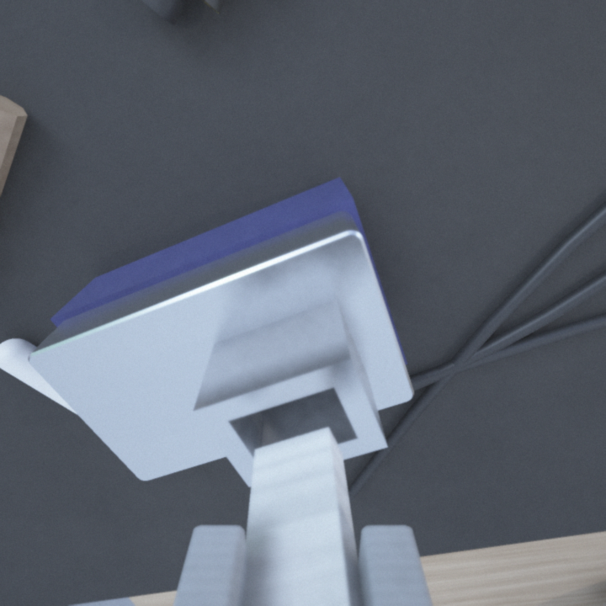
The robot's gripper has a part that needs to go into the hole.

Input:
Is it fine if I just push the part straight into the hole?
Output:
Yes. It's lined up and straight, so guide it straight in.

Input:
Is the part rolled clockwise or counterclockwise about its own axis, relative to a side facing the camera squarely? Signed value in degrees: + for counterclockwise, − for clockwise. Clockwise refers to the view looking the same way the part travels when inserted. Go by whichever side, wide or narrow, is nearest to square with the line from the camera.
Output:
21.0

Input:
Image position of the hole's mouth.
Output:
[294, 429]

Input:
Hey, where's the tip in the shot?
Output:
[298, 448]

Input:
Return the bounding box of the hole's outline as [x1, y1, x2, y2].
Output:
[227, 387, 358, 467]

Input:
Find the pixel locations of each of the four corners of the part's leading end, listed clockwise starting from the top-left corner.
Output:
[261, 447], [325, 427], [336, 448], [274, 466]

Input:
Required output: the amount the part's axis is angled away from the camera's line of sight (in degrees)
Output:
50.0 degrees

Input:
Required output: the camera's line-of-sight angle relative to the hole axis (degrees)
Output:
47.4 degrees

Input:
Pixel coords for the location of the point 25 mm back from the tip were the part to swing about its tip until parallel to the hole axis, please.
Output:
[302, 593]

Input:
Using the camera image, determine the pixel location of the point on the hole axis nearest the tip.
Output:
[294, 440]

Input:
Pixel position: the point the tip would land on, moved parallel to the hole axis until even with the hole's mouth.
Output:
[298, 437]
